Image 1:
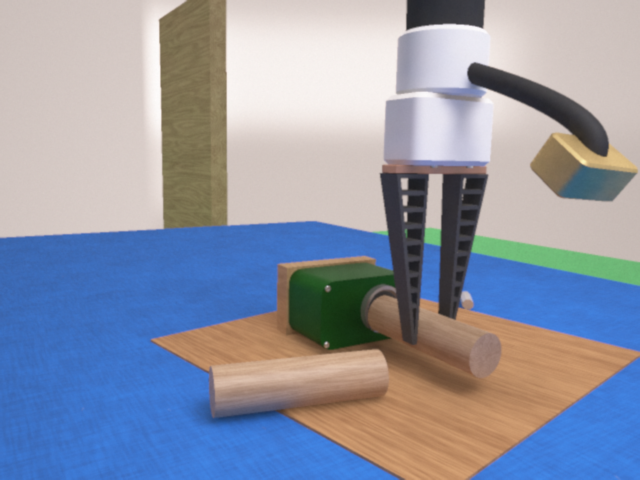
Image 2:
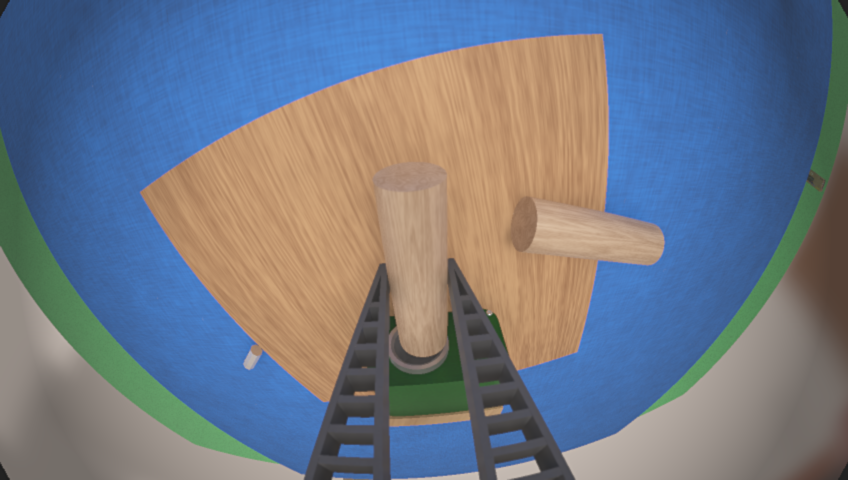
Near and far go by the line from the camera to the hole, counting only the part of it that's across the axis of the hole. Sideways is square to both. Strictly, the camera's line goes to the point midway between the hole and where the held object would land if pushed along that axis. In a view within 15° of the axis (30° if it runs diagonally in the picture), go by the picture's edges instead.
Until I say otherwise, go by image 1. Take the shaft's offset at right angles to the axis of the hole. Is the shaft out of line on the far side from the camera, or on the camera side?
On the camera side, 2.9 mm.
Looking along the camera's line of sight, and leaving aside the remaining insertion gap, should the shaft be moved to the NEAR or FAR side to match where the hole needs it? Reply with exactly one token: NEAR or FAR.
FAR
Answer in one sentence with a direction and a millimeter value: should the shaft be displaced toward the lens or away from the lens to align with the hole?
It should be displaced 2.9 mm away from the lens.
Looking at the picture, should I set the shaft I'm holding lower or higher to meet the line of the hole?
higher
